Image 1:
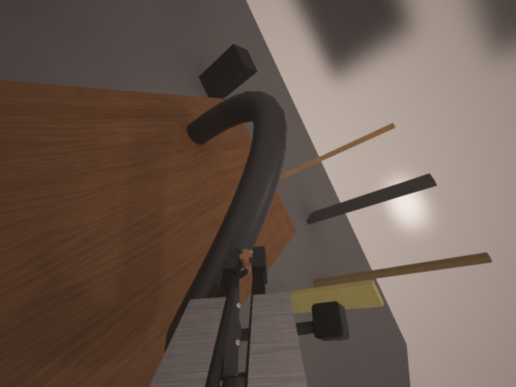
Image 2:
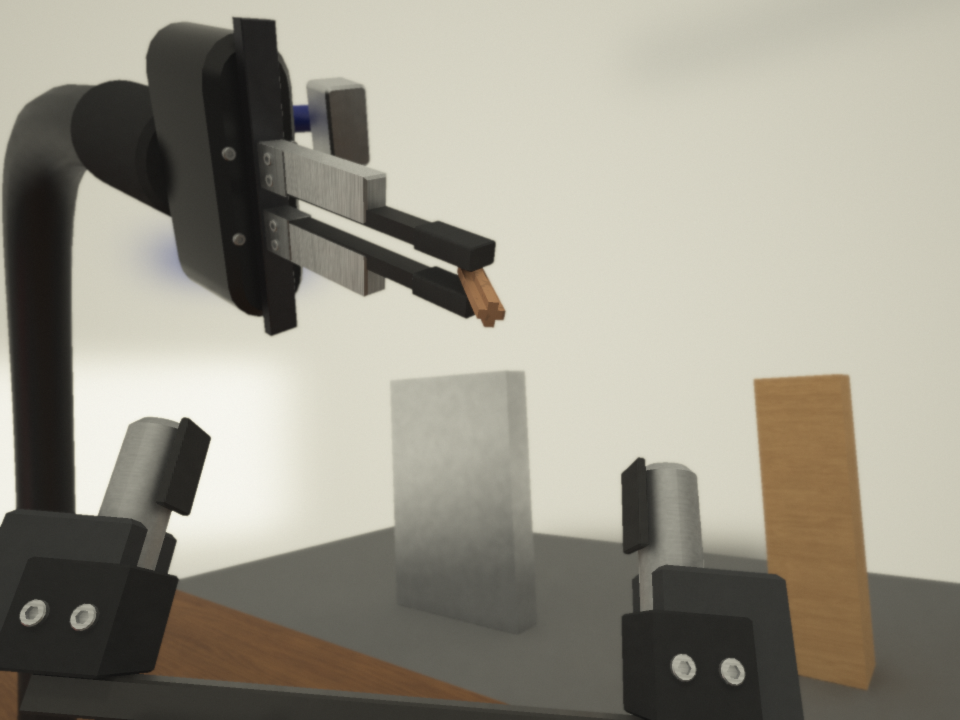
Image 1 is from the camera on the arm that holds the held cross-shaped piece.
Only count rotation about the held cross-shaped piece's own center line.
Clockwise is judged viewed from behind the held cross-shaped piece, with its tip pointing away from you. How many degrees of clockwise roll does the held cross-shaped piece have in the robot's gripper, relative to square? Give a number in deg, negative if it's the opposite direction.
-5
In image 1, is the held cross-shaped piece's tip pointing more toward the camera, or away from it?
away
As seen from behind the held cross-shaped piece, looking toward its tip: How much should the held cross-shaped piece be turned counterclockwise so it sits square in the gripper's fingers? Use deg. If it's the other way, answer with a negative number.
-5
